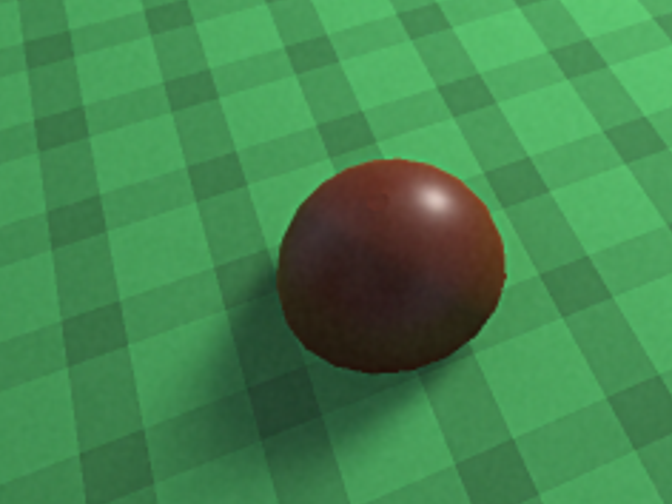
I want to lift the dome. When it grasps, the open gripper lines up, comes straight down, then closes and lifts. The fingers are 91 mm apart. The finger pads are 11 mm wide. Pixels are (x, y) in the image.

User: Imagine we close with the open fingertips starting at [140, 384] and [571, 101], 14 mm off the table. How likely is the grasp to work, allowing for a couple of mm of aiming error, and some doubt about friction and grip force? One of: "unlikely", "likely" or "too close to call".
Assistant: unlikely
